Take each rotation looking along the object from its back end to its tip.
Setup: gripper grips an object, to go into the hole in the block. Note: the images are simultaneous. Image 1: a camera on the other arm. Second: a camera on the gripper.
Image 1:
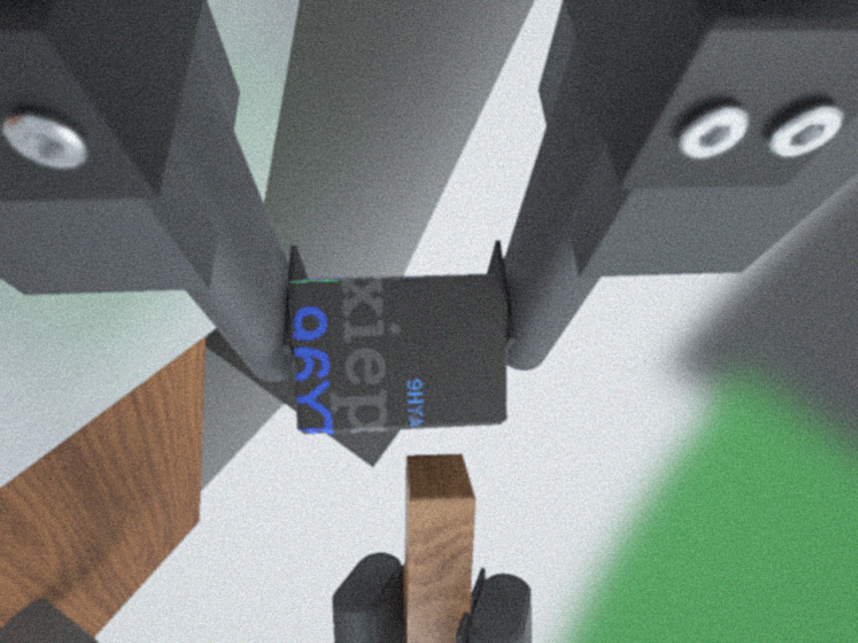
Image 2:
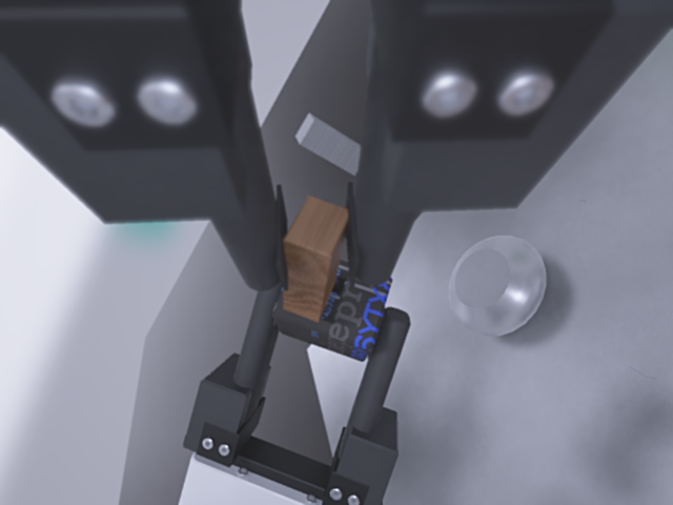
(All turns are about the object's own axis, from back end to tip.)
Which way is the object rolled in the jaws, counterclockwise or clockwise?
clockwise
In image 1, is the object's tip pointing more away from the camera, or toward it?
toward
